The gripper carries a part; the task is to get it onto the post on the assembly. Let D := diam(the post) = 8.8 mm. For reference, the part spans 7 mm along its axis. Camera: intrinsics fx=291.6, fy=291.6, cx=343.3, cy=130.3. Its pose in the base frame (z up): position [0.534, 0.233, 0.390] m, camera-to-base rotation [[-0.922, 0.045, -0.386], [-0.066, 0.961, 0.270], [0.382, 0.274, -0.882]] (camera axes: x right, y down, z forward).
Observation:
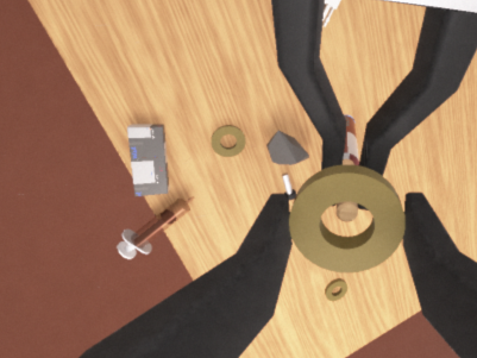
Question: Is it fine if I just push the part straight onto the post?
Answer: Yes. It's lined up and straight, so push it straight on.
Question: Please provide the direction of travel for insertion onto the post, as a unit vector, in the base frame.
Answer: [-0.39, -0.03, -0.92]
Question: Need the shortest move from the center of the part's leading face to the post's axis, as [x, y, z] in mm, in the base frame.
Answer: [-0.2, 1.9, 0.0]
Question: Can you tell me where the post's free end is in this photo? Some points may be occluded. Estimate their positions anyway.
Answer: (347, 214)
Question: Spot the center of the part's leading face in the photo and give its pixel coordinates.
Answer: (347, 214)
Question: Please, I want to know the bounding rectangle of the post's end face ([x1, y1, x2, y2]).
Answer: [339, 207, 354, 221]
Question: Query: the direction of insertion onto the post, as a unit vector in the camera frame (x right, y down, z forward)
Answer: [0.00, -0.30, 0.95]
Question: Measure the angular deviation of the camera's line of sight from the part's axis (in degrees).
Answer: 33 degrees
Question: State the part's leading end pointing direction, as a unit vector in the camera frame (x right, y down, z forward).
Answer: [0.01, -0.30, 0.96]
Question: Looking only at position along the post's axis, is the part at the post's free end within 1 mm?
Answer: No
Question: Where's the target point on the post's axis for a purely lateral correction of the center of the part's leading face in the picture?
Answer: (347, 218)
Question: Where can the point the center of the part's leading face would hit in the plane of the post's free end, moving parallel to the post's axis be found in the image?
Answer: (347, 210)
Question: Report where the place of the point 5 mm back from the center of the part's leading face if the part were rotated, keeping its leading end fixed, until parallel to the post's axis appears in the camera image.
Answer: (347, 222)
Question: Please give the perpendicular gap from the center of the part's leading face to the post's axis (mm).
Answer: 2 mm
